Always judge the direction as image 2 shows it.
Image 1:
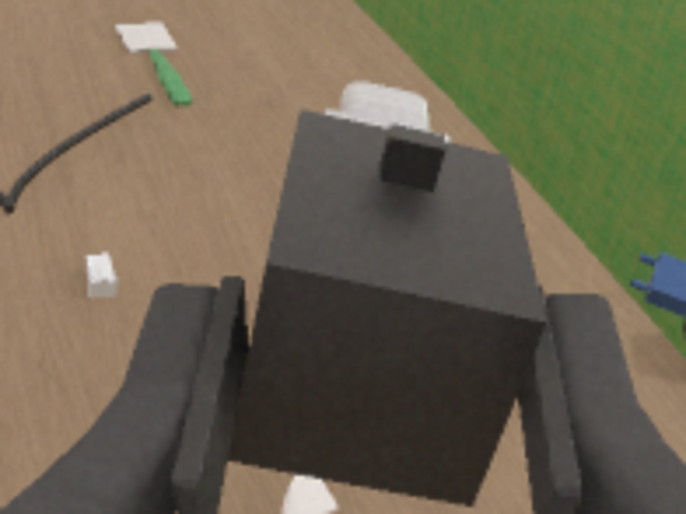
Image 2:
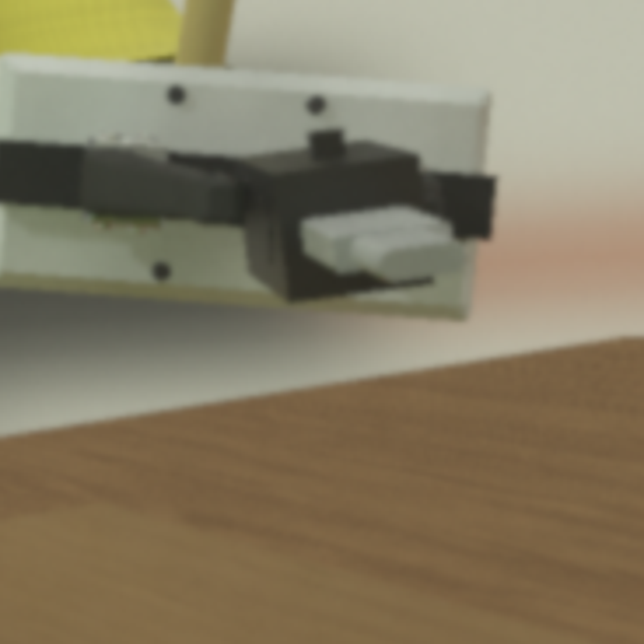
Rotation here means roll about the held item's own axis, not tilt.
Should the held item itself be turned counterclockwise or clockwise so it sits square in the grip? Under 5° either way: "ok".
Clockwise

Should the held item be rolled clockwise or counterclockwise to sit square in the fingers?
Clockwise
